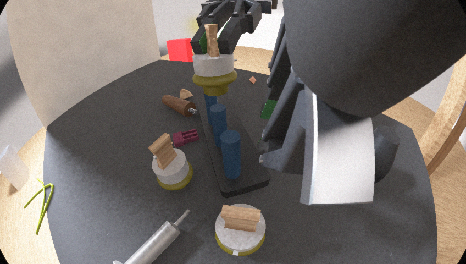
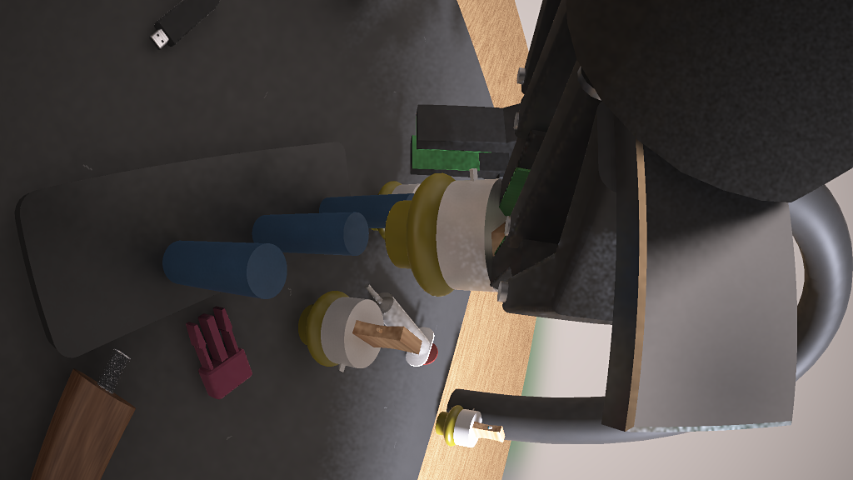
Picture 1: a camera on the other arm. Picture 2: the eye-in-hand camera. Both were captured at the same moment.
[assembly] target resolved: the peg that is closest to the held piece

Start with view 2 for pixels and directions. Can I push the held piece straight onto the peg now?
Yes. It's lined up and straight, so push it straight on.
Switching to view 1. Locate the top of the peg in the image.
[217, 107]
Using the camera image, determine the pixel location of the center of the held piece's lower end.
[216, 90]
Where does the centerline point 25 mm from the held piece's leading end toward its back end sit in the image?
[214, 68]
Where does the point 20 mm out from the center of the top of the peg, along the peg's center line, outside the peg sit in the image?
[216, 92]
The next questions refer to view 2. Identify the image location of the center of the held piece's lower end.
[402, 234]
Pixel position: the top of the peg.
[356, 234]
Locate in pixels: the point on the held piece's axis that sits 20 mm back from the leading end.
[449, 234]
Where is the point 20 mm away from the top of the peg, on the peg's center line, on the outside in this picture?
[397, 234]
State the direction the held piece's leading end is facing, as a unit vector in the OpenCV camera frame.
[-0.90, -0.02, 0.44]
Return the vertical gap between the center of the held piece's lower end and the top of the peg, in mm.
21.9
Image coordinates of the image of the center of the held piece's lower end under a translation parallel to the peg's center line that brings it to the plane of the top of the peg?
[356, 234]
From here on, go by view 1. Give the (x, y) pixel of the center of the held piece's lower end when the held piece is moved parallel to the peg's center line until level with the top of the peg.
[217, 107]
